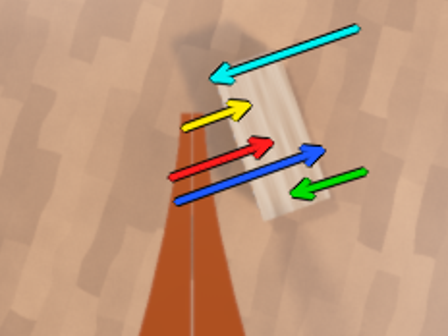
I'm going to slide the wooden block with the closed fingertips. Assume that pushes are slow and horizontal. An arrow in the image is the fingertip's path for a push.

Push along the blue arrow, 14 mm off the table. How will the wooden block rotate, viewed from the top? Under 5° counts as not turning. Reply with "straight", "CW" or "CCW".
CCW
